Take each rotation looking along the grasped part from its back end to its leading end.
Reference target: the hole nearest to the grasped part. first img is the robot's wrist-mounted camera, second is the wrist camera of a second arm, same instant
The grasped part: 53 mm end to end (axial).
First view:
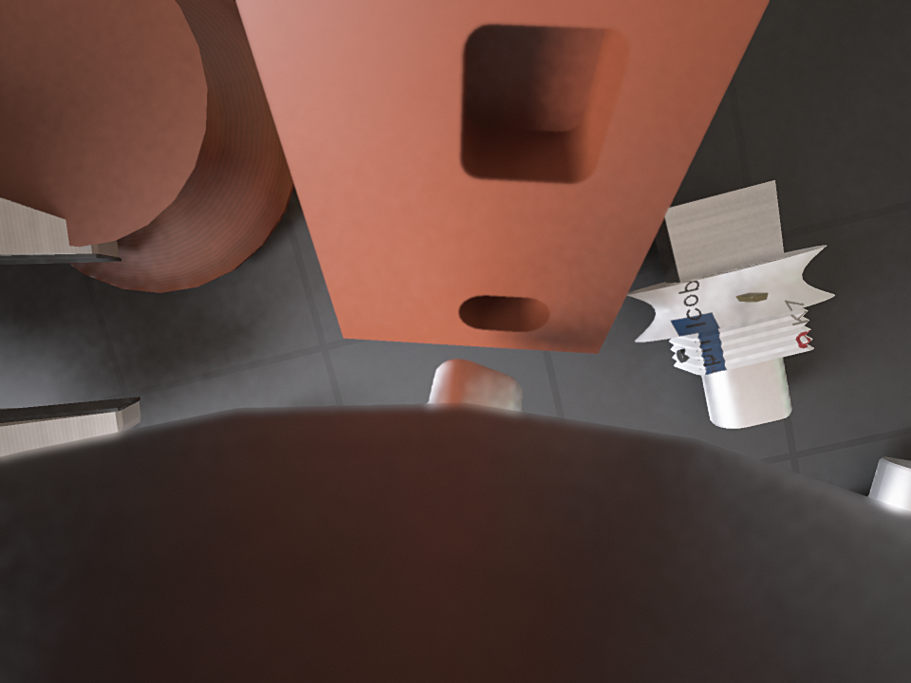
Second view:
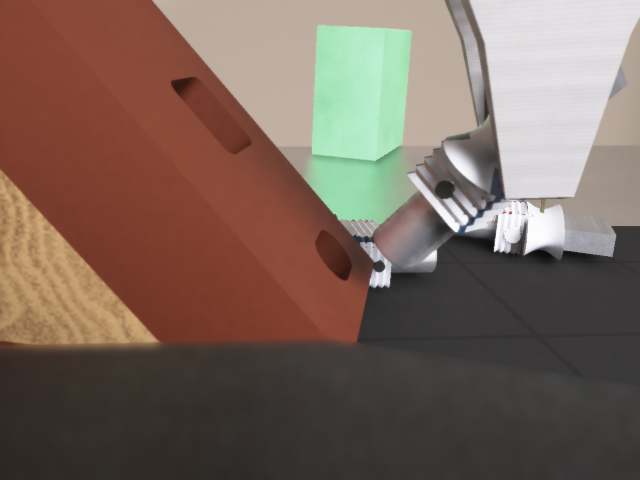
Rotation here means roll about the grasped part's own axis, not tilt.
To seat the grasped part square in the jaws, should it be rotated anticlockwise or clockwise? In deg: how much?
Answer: 20.7° anticlockwise
